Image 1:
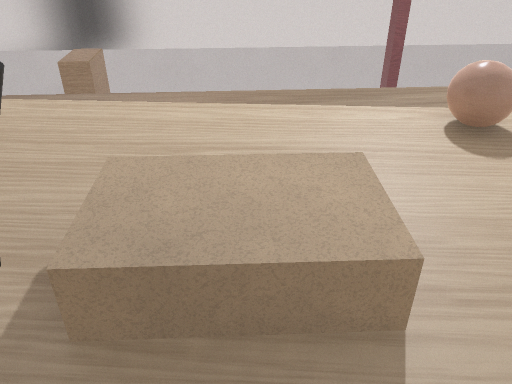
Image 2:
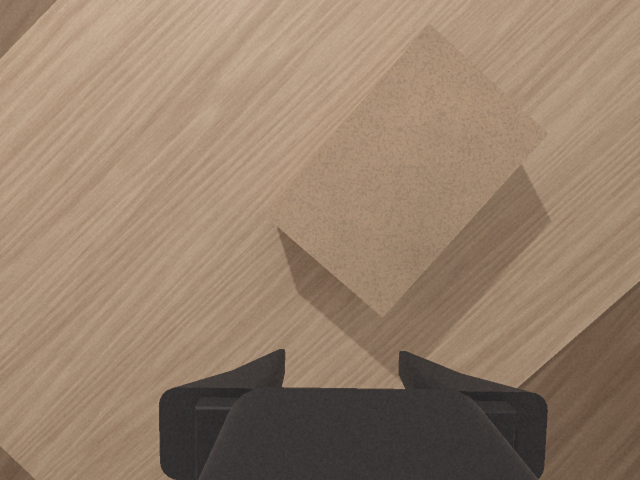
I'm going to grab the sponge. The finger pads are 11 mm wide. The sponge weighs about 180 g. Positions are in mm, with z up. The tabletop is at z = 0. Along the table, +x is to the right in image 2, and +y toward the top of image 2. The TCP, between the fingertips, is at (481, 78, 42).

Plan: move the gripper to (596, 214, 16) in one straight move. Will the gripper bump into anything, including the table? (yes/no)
yes
